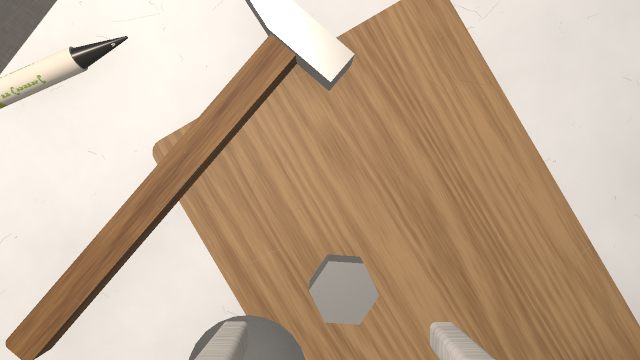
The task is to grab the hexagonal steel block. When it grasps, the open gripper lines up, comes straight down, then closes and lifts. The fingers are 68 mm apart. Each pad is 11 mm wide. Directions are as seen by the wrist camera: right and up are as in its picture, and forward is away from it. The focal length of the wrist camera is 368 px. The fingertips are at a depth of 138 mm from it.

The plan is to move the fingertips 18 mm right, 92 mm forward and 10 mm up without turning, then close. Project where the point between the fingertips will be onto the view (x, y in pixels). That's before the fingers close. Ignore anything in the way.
[361, 257]

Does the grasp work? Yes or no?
No

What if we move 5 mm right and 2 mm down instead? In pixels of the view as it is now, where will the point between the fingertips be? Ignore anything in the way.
[354, 339]

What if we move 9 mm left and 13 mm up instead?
[314, 301]

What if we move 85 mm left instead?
[114, 335]

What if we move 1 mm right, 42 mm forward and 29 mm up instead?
[337, 240]

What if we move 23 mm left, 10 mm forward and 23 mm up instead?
[281, 266]
